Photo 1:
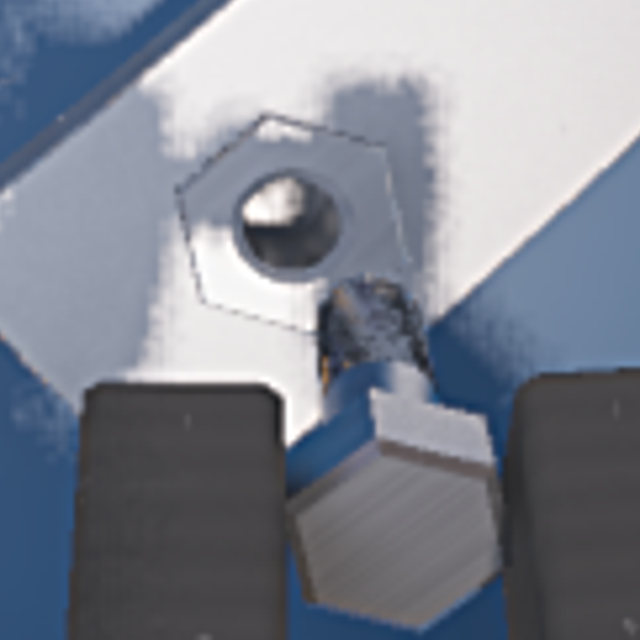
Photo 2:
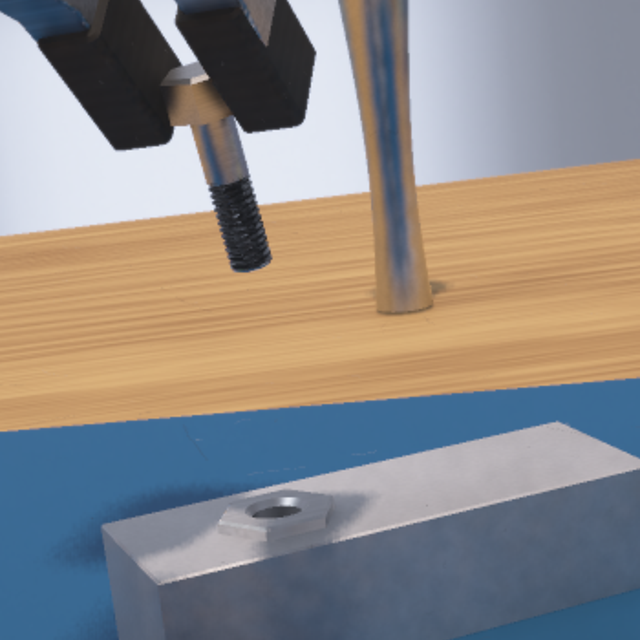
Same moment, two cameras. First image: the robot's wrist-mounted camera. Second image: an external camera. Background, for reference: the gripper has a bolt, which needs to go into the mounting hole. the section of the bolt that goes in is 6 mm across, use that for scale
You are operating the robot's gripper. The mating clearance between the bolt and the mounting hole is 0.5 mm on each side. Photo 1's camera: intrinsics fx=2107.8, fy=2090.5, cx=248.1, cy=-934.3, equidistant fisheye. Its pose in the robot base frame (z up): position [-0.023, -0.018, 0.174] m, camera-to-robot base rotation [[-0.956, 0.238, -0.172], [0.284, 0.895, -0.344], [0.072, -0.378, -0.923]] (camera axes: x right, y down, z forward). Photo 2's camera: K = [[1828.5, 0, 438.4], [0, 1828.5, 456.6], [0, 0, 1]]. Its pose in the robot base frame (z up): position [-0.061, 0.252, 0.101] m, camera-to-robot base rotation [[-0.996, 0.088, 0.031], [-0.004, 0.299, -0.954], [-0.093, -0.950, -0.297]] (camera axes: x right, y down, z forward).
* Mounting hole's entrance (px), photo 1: (293, 227)
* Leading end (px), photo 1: (367, 320)
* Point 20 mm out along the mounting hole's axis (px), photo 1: (323, 278)
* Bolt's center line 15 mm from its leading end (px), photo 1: (383, 430)
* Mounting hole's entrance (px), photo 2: (276, 507)
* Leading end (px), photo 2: (252, 264)
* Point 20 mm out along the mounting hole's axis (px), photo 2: (258, 369)
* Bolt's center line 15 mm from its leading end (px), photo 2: (222, 158)
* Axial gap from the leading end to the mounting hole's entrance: 34.5 mm
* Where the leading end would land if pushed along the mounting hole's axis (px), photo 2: (282, 507)
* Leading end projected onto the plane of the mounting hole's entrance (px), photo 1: (305, 224)
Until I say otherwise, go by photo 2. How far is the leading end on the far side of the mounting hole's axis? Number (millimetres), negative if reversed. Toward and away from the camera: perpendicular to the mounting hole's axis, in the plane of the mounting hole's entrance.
-0.1
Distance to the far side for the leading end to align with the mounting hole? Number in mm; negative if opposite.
+0.1
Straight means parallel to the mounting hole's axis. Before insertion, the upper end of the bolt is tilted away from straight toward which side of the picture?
Left
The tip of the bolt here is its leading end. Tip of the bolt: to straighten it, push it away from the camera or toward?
Toward
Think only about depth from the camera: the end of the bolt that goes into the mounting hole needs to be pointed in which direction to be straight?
Toward the camera
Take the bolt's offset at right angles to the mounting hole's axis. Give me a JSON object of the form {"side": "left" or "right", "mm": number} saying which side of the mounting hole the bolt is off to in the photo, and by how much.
{"side": "right", "mm": 0.9}
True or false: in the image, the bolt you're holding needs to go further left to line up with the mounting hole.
True
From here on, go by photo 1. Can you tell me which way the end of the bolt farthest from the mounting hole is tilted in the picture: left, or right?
Left
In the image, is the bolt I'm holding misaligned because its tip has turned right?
Yes
